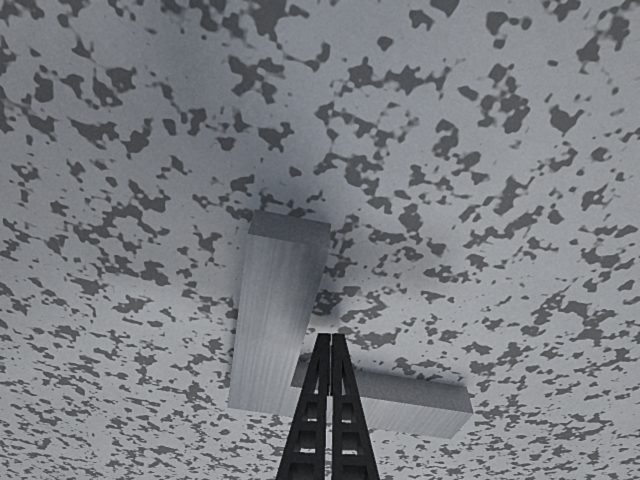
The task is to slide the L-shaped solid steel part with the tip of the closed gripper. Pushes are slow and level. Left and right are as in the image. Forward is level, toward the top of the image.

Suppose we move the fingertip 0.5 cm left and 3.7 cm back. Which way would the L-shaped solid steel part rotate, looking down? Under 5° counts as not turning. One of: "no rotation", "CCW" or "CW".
no rotation

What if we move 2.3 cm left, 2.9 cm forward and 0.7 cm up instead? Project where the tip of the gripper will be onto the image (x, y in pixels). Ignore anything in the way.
(251, 292)

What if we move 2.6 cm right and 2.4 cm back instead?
(398, 381)

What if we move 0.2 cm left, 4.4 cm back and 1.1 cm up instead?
(323, 433)

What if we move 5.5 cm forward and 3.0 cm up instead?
(333, 290)

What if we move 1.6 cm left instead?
(285, 338)
